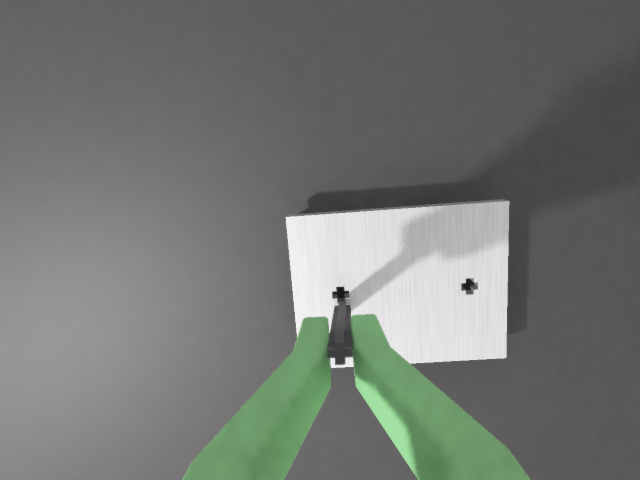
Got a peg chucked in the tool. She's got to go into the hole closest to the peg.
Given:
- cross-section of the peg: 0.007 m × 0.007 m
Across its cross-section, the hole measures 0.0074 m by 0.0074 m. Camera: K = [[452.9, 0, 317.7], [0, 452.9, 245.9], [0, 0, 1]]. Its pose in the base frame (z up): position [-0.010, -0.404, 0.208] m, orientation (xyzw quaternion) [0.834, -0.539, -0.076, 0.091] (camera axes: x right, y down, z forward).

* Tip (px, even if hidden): (342,308)
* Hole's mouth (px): (340,294)
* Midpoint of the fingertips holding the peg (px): (340,335)
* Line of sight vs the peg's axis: 10°
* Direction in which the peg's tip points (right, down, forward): [0.07, -0.04, 1.00]
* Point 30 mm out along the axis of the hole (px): (342,321)
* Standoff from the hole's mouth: 2 mm
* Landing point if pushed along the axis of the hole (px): (342,306)

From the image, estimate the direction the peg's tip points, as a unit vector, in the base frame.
[-0.17, -0.12, -0.98]

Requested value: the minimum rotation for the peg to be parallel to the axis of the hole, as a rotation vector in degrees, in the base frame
[7, -10, 0]

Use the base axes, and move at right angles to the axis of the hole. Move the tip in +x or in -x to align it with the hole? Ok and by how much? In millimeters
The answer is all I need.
+x, 5 mm

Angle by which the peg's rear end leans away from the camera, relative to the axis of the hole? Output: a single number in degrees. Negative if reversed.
-12

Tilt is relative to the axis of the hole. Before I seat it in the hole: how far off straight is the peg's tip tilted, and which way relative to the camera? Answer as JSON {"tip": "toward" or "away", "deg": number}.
{"tip": "away", "deg": 12}

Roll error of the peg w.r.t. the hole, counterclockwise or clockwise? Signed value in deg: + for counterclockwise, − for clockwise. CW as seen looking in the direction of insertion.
-1

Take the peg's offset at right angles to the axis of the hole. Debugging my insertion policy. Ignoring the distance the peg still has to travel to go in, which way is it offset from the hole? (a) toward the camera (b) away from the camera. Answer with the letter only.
b

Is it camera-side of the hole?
No.
